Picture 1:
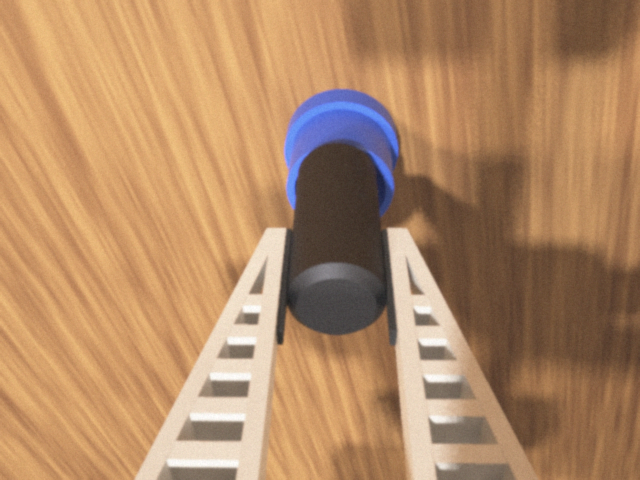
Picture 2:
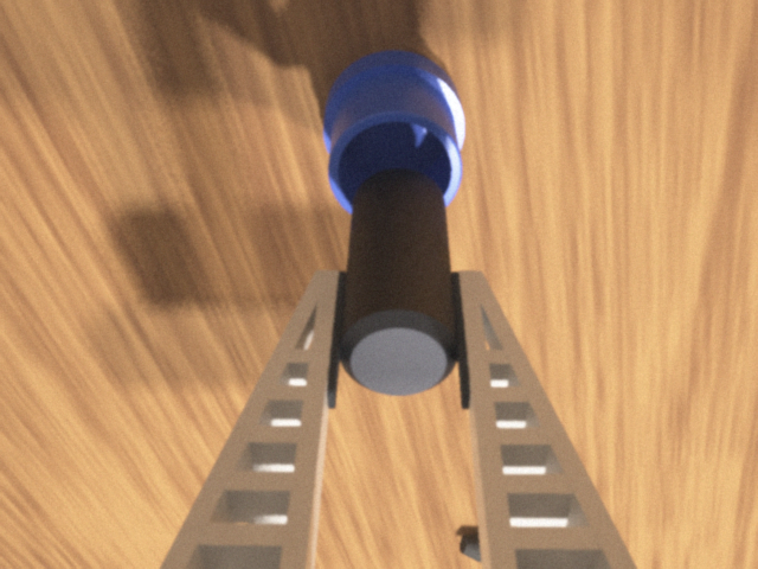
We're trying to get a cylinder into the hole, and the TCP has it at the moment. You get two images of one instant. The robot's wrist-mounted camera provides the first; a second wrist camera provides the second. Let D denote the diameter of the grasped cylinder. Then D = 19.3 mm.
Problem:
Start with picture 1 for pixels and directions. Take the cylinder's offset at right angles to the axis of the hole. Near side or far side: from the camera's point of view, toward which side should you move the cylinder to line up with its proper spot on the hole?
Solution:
Far side

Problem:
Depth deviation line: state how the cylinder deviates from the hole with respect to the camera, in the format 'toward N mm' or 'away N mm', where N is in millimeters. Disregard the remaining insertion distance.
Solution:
toward 6.3 mm

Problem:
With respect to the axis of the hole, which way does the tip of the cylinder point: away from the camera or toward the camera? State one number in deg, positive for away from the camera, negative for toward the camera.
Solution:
0

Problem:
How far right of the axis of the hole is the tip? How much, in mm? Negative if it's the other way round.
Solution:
-1.0

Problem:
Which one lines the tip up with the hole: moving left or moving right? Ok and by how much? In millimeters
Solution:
1.0 mm right
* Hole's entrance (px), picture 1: [340, 191]
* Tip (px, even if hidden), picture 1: [336, 172]
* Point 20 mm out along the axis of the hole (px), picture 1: [338, 241]
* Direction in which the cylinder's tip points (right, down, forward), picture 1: [0.02, -0.63, 0.77]
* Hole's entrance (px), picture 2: [394, 173]
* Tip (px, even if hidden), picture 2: [398, 203]
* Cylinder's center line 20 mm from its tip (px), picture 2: [398, 262]
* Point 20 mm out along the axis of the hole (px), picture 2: [396, 230]
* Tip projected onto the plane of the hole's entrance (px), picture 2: [398, 200]
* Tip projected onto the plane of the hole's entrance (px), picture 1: [336, 170]

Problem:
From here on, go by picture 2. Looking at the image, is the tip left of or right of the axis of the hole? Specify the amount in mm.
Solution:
0.6 mm right
